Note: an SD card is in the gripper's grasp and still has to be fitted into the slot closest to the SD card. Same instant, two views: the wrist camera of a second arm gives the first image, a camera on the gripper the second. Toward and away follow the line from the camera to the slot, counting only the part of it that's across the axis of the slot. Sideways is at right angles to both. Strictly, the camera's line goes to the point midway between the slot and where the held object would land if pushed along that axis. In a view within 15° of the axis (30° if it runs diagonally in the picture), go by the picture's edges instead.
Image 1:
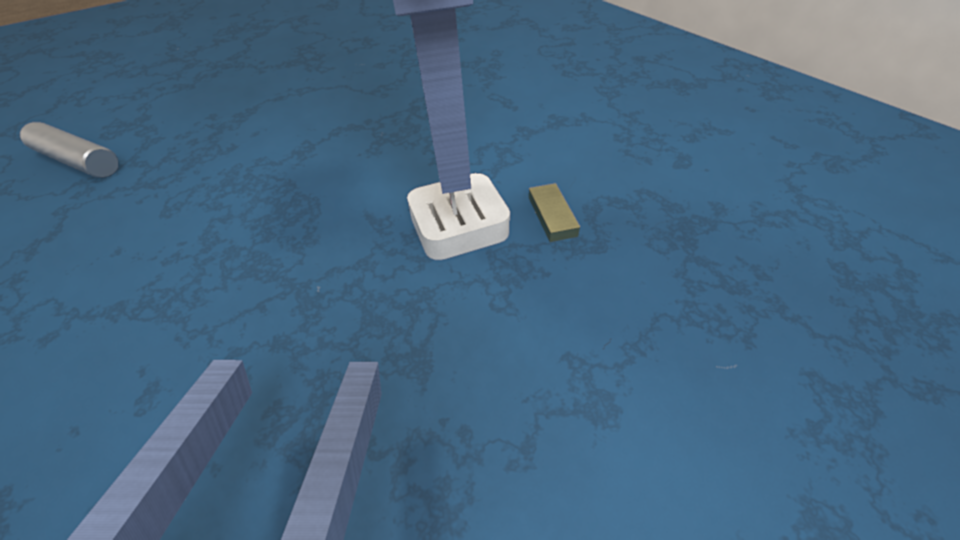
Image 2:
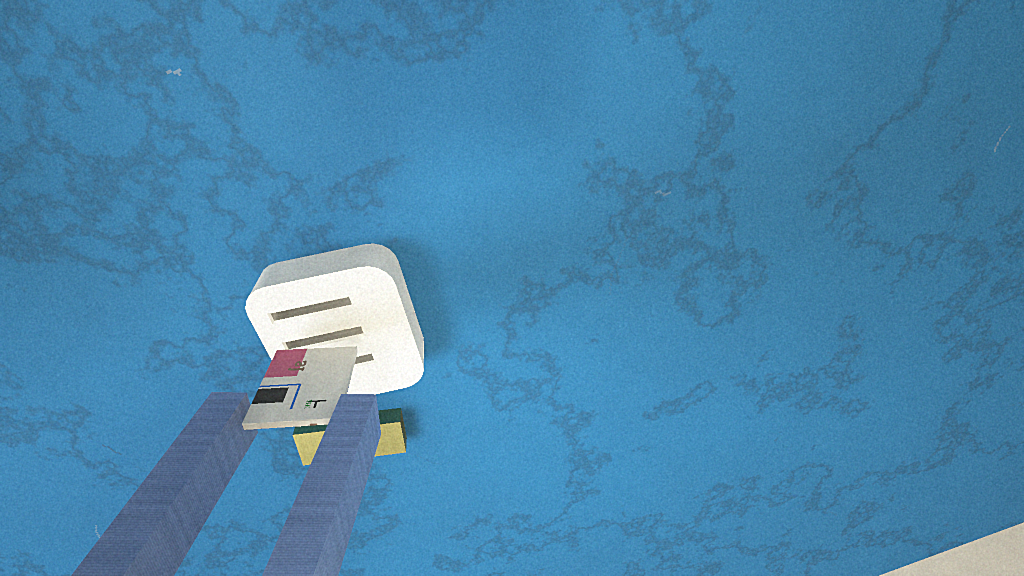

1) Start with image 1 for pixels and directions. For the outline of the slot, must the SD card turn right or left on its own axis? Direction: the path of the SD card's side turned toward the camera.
right

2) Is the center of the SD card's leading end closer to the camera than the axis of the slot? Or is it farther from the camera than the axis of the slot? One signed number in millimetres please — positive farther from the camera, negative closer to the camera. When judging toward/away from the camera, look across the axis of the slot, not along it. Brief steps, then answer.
Image 1: leading end at [452, 200], slot at [456, 210]
Image 2: leading end at [317, 350], slot at [324, 339]
Let g be the gap along the axis, d the offset away from image 1's camera, and s the offset to the right in image 1
s ≈ -1.6 mm
In image 1 it looks 5.7 mm out along the axis: 0.75 g + 0.66 d = 5.7
In image 2 it looks -0.9 mm across the axis (right is positive): 0.96 d + 0.29 s = -0.9
Solving: g = 8.0 mm, d = -0.5 mm
So: -0.5

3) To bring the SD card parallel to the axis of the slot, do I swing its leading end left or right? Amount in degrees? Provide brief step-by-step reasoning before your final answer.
Leading end at [452, 200]
10 mm back along its center line: [450, 186]
If it were straight, that would be at [450, 185]
The difference has a component of 0.6 px left
At about 1.88 px/mm, that's 0.6 / 1.88 = 0.3 mm
Its rear end leans asin(0.3 / 10) = 2° that way, so its leading end points right
So: 2° left

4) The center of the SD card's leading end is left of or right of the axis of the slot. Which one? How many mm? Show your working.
Leading end at [452, 200], slot at [456, 210]
Gap along the axis ≈ 8.0 mm
Pushed straight in, it lands at [453, 211]
Its miss has a component of 2.8 px left
Scale that way ≈ 1.77 px/mm
Offset = 2.8 / 1.77 = 1.6 mm
So: 1.6 mm left
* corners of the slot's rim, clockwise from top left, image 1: [446, 197], [451, 196], [466, 223], [461, 225]
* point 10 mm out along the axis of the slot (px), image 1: [454, 196]
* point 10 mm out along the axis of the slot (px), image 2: [318, 358]
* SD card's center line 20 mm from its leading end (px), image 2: [302, 393]
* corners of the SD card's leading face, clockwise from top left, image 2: [276, 349], [356, 345], [357, 351], [278, 355]
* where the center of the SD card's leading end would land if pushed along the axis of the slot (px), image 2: [322, 335]

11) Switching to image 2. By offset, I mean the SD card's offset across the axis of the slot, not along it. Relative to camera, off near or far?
Near

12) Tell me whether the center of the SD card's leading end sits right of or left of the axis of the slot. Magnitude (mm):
0.9 mm left
